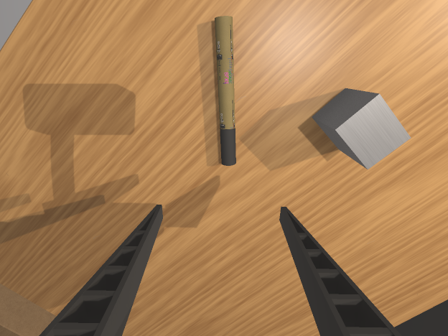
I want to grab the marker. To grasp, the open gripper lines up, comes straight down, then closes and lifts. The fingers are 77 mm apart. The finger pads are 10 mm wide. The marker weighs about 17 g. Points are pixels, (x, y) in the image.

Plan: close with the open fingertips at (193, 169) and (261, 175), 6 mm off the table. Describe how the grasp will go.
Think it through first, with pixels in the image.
Way in: clear.
Between the pads: nothing. They close 6 mm to the side of it.
Answer: The fingers miss it, and close on air.
